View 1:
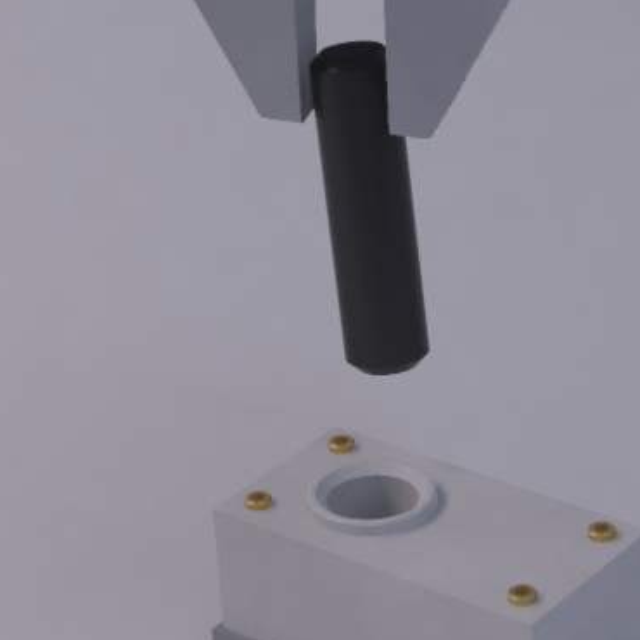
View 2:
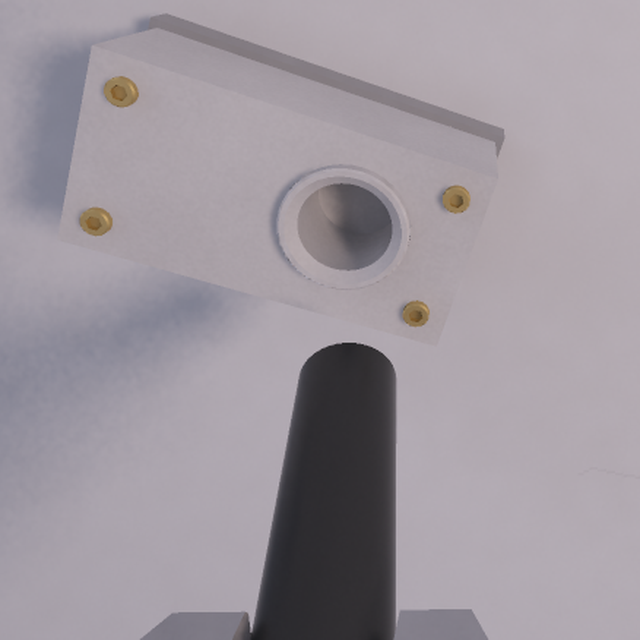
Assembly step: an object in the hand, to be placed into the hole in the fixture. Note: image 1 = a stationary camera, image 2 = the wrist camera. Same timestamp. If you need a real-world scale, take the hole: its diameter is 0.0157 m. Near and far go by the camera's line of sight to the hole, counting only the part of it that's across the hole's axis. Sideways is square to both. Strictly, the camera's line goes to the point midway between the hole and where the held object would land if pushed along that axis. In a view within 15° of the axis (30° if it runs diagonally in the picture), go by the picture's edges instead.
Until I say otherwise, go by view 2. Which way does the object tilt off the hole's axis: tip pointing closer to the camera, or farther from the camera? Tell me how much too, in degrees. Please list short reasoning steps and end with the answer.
If it were straight, the object would be seen about 34° from end-on
It's seen about 39° from end-on
Its rear end leans 39 - 34 = 5° farther from the camera, so its tip points closer to the camera
Final answer: Closer, 5 degrees

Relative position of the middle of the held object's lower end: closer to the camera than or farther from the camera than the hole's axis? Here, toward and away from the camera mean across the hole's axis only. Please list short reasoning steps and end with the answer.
View 2: tip at (348, 373), hole at (343, 231)
View 1: tip at (388, 364), hole at (372, 489)
Let g be the gap along the axis, d the offset away from view 2's camera, and s the offset to the right in view 2
s ≈ 8.5 mm
In view 2 it looks 19.5 mm out along the axis: 0.41 g + 0.91 d - 0.08 s = 19.5
In view 1 it looks 21.2 mm out along the axis: 0.86 g + 0.38 d + 0.34 s = 21.2
Solving: g = 14.3 mm, d = 15.7 mm
Final answer: Farther

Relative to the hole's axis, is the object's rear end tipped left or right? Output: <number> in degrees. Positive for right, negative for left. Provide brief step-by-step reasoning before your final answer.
Tip at (348, 373)
30 mm back along its center line: (333, 536)
If it were straight, that would be at (305, 517)
The difference has a component of 34.1 px right
At about 8.61 px/mm, that's 34.1 / 8.61 = 4.0 mm
Its rear end leans asin(4.0 / 30) = 8° that way, so its tip points left
Final answer: +8
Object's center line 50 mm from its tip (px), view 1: (355, 80)
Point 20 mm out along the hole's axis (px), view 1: (365, 384)
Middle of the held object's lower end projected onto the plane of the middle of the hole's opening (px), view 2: (362, 327)
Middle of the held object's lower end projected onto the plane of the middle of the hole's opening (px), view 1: (393, 437)

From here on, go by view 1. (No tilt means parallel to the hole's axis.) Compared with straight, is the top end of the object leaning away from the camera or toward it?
Away

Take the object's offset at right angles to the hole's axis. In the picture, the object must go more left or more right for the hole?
More left

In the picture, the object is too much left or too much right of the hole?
Too much right
